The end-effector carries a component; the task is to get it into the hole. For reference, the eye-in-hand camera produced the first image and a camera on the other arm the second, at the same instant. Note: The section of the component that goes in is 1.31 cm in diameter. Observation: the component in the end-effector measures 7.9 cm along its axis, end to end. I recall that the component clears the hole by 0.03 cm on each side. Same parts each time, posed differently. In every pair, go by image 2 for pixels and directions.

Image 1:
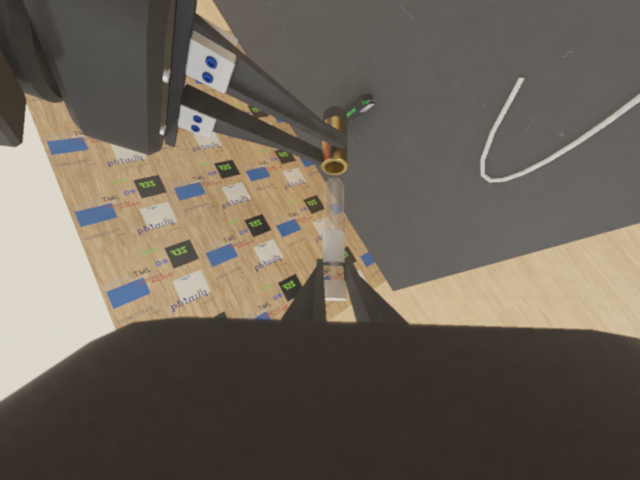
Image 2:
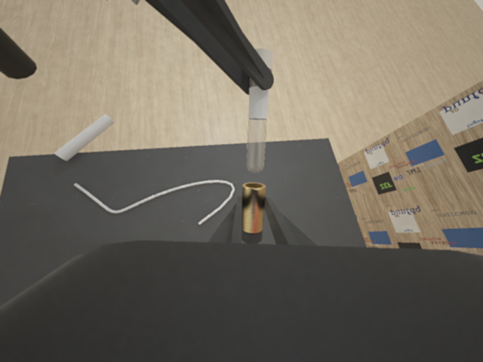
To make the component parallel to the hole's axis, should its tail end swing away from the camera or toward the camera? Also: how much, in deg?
0°

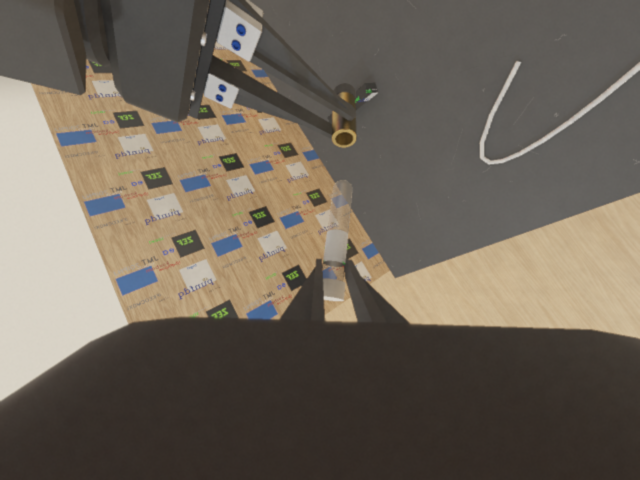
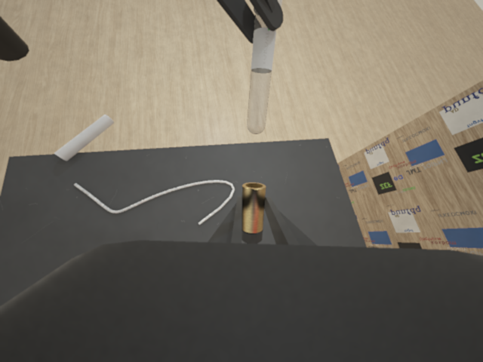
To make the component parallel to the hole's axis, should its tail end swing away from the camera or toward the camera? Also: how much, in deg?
away, 6°

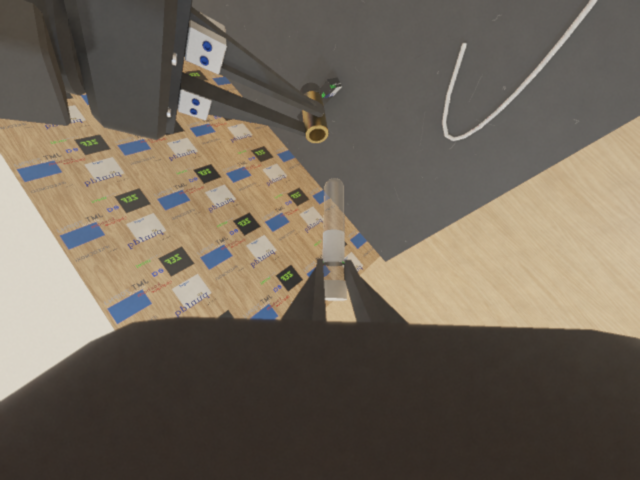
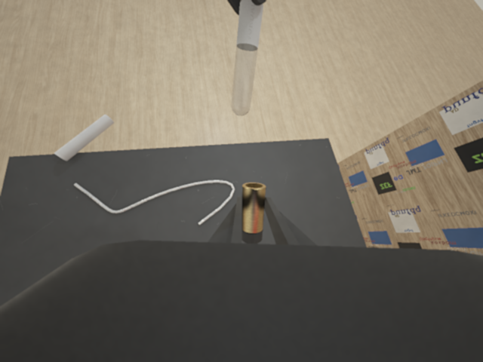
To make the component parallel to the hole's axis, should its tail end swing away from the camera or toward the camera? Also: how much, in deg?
away, 8°
